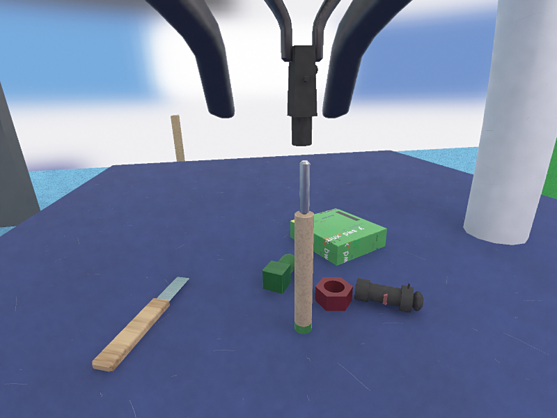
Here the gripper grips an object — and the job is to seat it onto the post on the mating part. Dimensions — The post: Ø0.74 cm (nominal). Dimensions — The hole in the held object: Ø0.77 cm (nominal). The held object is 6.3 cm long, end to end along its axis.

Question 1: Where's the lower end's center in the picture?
(301, 144)

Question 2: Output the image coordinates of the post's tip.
(304, 161)

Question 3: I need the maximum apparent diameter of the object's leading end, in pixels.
20 px

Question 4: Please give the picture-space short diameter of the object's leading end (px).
4 px

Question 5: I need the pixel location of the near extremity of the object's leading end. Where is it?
(301, 146)

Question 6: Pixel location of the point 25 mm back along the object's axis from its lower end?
(301, 108)

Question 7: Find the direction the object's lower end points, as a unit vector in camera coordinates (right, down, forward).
[0.03, 0.92, 0.38]

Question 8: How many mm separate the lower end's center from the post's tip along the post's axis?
10.8 mm

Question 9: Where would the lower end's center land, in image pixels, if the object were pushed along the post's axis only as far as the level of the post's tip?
(301, 159)

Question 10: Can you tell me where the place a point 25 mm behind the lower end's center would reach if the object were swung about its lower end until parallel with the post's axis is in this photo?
(302, 108)

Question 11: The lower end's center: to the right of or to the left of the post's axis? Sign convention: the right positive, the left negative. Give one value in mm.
-2.3

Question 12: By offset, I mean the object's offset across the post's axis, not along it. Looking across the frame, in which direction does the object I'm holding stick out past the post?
To the left.

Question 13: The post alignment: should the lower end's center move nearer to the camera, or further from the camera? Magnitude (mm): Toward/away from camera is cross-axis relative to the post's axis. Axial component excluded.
Can't tell exactly from this view: somewhere between 18.0 mm nearer and 2.0 mm nearer. I'd look again from closer, or from another side.
